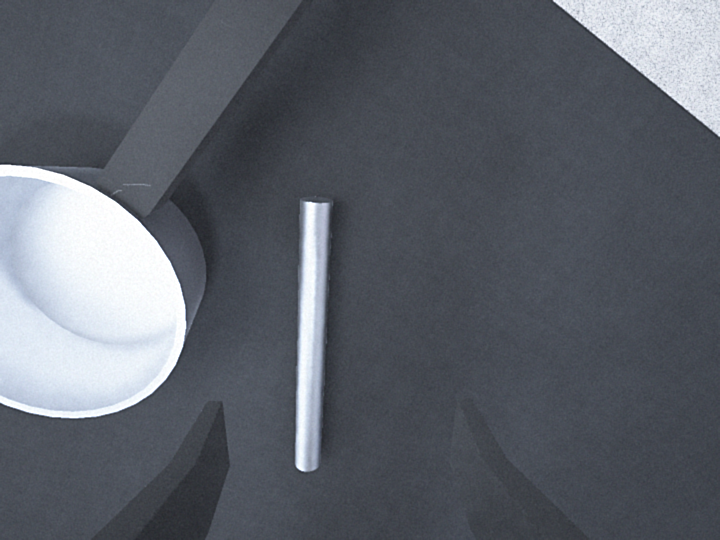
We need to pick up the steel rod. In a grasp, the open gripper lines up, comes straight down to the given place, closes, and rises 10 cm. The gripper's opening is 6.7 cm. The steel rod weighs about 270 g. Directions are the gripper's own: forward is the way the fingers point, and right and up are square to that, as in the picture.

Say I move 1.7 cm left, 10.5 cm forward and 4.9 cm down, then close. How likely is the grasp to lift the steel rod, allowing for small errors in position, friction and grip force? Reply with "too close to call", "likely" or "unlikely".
too close to call

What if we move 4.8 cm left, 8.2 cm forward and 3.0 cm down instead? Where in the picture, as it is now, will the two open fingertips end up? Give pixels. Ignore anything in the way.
(177, 365) and (312, 364)

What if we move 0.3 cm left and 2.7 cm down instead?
(223, 503) and (434, 498)
